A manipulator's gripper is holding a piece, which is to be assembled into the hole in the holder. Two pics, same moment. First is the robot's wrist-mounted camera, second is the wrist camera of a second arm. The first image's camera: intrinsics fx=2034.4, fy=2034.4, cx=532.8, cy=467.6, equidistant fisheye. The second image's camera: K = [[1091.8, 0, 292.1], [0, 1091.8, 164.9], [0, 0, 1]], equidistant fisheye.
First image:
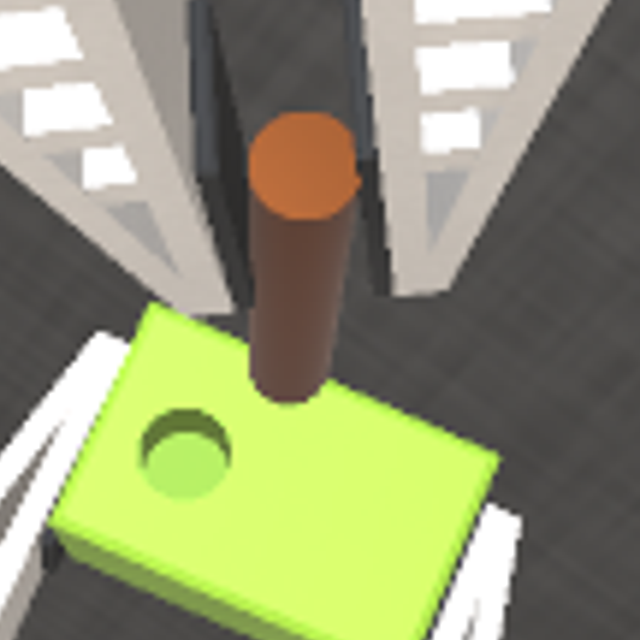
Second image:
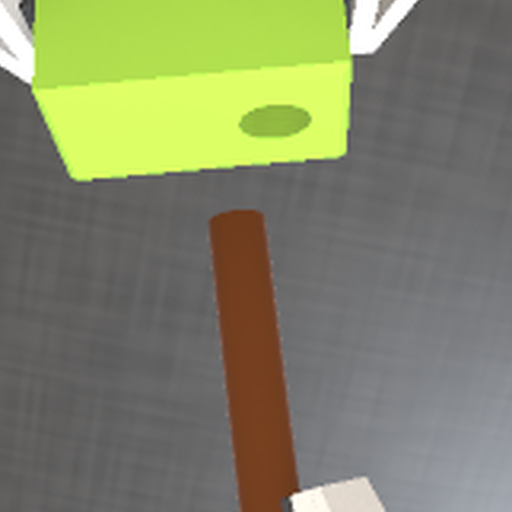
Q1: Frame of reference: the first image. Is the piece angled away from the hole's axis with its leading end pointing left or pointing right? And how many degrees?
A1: right, 1°
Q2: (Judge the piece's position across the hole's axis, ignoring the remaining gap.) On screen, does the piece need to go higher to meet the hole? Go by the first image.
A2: No
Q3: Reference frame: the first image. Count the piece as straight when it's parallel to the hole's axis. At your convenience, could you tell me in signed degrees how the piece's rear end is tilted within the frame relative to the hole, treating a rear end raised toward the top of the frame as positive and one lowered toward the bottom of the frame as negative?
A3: +2°
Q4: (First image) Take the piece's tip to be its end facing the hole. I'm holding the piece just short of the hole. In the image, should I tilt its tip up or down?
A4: Up
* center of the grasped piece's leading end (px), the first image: [288, 365]
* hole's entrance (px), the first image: [184, 453]
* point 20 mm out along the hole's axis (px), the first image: [180, 408]
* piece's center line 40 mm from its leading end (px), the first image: [302, 200]
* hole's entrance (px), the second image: [275, 122]
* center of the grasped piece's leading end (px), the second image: [236, 221]
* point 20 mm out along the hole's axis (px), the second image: [294, 313]
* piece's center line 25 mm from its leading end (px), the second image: [264, 459]
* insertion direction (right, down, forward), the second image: [-0.09, -0.90, 0.43]
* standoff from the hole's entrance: 6.7 mm
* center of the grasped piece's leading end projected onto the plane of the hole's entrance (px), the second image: [232, 162]
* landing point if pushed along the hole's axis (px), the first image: [285, 382]
